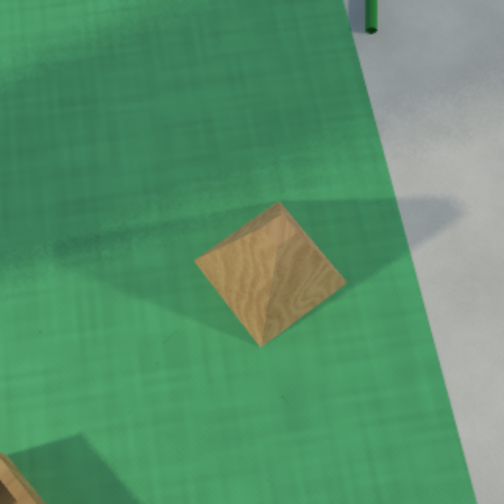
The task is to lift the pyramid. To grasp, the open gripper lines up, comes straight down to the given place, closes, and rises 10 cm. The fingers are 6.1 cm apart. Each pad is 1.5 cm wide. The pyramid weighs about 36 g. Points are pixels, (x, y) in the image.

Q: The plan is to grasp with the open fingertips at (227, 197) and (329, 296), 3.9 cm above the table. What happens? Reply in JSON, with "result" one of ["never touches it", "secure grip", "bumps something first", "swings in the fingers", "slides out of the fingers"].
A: {"result": "secure grip"}
